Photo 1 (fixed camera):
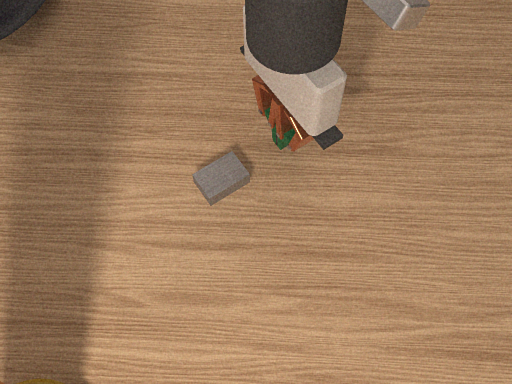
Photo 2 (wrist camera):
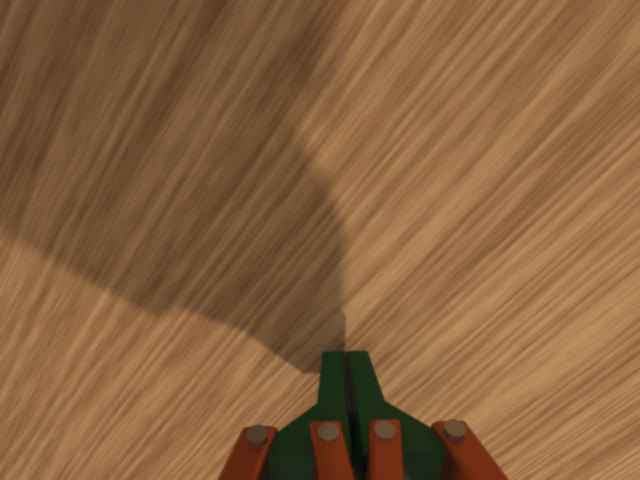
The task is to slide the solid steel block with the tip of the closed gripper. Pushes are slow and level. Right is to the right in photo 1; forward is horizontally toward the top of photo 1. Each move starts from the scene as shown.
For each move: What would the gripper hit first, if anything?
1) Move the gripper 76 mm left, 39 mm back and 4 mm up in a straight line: The solid steel block
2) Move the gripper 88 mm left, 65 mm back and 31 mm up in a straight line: Nothing
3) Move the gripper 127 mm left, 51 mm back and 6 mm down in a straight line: The solid steel block
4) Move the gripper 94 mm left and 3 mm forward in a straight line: Nothing
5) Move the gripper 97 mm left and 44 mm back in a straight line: The solid steel block
